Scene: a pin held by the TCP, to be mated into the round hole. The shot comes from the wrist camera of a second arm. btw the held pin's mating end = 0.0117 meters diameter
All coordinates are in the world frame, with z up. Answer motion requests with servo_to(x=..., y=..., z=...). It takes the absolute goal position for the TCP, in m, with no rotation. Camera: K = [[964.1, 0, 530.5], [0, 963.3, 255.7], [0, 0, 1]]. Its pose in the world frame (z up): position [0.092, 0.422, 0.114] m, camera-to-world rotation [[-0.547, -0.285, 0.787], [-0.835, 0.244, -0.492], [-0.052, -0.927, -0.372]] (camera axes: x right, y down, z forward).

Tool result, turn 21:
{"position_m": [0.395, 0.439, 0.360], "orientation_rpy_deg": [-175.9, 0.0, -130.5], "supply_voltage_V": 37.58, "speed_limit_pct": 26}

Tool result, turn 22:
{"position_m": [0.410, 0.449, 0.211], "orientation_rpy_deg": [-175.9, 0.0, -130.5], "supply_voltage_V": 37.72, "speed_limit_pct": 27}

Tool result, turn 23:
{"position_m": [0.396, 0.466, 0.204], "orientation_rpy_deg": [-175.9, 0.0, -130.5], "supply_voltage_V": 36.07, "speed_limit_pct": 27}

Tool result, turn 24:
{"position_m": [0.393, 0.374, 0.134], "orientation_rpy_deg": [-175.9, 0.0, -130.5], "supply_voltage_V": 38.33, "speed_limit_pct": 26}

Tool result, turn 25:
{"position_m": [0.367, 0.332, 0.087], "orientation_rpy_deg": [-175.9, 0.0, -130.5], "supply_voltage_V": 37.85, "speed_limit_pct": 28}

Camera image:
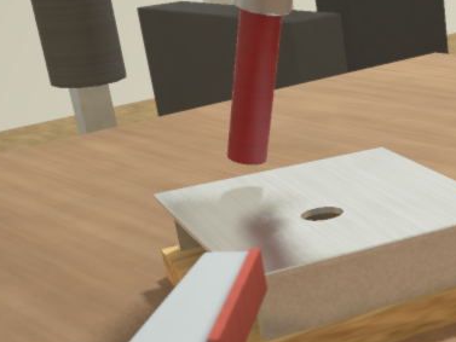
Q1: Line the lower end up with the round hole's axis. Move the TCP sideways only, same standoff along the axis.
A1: servo_to(x=0.328, y=0.325, z=0.087)
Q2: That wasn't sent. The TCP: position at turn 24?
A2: [0.393, 0.374, 0.134]
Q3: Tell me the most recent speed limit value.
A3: 28%
